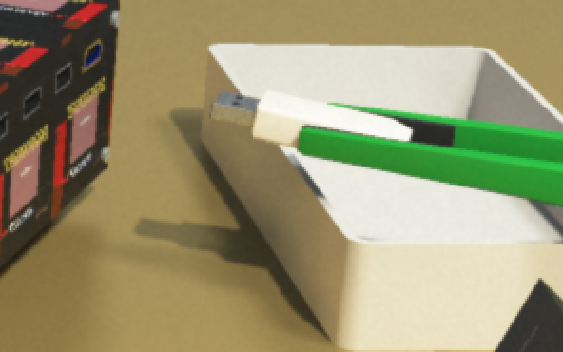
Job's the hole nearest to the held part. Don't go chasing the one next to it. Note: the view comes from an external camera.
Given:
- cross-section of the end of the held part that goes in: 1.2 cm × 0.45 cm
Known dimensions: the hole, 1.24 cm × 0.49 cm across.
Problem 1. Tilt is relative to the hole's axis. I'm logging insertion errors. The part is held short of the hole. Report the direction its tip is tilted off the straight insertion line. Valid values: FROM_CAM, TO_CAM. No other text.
TO_CAM
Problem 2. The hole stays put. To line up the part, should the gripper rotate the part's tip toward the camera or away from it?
Rotate the tip 6° away from the camera.
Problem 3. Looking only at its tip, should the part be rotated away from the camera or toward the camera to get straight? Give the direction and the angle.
Away from the camera, 6°
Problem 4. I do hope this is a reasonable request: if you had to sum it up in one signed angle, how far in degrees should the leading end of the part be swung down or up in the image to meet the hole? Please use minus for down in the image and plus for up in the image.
-4°
